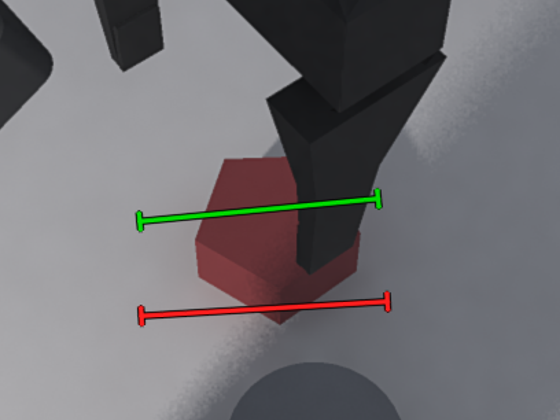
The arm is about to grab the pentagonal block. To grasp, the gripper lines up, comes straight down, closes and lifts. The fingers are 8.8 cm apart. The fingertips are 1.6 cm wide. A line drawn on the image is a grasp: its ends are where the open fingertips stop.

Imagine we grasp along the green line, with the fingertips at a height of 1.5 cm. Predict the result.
It's held firmly, and lifts cleanly.
